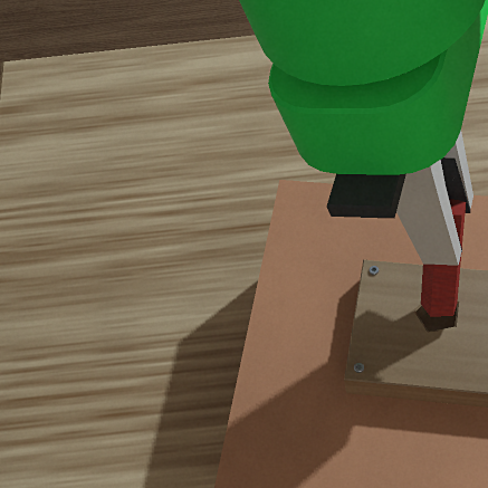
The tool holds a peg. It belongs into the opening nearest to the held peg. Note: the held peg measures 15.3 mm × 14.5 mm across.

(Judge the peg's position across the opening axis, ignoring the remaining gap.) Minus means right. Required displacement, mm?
0.8 mm

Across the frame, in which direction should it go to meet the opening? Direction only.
left

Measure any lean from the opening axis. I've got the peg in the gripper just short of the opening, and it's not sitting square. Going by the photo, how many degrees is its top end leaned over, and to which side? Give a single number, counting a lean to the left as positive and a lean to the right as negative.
-4°

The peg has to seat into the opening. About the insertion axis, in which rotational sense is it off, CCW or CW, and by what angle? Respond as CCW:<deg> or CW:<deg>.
CW:5

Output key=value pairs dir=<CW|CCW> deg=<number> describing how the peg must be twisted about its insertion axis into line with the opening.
dir=CCW deg=5

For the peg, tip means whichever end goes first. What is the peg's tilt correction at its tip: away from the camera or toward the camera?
The tip needs 25° away from the camera.

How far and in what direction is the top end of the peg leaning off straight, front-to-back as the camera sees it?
25° away from the camera
